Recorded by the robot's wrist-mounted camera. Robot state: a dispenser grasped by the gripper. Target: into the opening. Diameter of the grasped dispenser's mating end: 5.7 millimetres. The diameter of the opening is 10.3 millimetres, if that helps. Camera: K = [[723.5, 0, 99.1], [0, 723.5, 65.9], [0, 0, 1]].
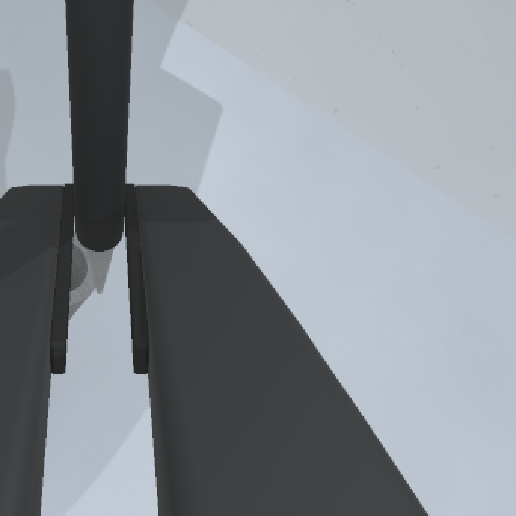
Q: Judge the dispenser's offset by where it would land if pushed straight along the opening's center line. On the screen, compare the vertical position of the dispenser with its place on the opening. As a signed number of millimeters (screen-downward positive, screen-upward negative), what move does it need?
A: -4.1 mm

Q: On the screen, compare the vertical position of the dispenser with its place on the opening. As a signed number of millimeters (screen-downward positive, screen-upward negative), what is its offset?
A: +4.1 mm

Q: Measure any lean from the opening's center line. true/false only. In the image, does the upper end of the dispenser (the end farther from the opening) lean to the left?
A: true

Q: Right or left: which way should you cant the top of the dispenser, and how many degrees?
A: Right, 19 degrees

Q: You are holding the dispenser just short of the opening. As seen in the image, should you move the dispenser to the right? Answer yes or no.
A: No

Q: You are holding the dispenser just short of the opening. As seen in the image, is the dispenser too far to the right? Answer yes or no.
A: Yes

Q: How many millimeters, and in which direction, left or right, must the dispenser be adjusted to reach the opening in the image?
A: 7.3 mm, left

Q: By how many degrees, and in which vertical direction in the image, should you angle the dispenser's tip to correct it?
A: 3° up

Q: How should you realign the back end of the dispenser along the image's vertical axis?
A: Tilt it down
